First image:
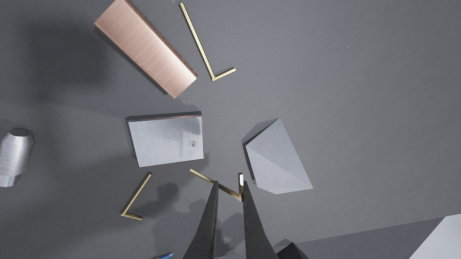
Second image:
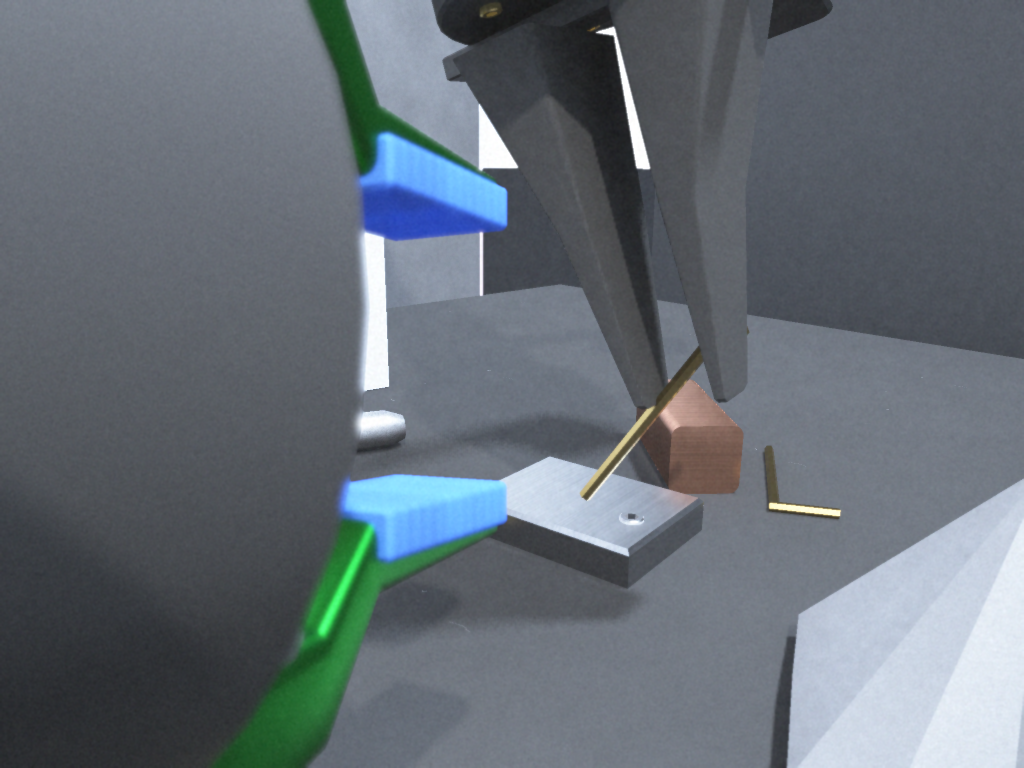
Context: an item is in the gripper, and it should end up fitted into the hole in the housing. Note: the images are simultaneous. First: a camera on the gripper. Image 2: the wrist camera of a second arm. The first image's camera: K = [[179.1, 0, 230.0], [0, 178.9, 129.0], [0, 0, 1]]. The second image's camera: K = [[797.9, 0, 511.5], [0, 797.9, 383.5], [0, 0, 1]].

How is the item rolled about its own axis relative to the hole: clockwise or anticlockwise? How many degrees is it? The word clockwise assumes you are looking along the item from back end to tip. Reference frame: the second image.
Unclear from this view: probably between 9° clockwise and 27° anticlockwise. I'd look again from closer, or from another side.
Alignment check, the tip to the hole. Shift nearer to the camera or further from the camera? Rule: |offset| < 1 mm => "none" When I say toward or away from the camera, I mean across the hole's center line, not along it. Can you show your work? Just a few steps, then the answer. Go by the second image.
The second image: tip at (584, 496), hole at (631, 516)
The first image: tip at (191, 170), hole at (193, 145)
Let g be the gap along the axis, d the offset away from the second image's camera, and s the offset to the right in the second image
s ≈ -13.3 mm
In the second image it looks 4.3 mm out along the axis: 0.91 g + 0.42 d + 0.01 s = 4.3
In the first image it looks 21.7 mm out along the axis: 0.5 g - 0.78 d - 0.38 s = 21.7
Solving: g = 11.4 mm, d = -14.1 mm
Answer: Further
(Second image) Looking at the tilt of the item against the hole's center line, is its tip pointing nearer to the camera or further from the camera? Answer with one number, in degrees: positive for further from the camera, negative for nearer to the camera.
+12
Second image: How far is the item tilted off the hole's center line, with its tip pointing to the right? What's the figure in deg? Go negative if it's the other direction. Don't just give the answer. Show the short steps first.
Tip at (584, 496)
50 mm back along its center line: (697, 358)
If it were straight, that would be at (590, 313)
The difference has a component of 107.6 px to the right
At about 4.1 px/mm, that's 107.6 / 4.1 = 26.2 mm
Its back end leans asin(26.2 / 50) = 32° that way, so its tip points to the left
Answer: -32
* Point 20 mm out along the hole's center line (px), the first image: (195, 157)
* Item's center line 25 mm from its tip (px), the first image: (210, 180)
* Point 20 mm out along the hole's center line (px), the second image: (635, 451)
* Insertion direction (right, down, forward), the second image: [-0.01, 0.96, 0.27]
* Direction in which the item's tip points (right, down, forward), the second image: [-0.50, 0.73, 0.47]
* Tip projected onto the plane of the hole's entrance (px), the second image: (583, 535)
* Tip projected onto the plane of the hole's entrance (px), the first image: (190, 163)
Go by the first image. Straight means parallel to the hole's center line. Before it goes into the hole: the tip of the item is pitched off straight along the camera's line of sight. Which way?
Away from the lens
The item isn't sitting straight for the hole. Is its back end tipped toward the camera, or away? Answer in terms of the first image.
Toward
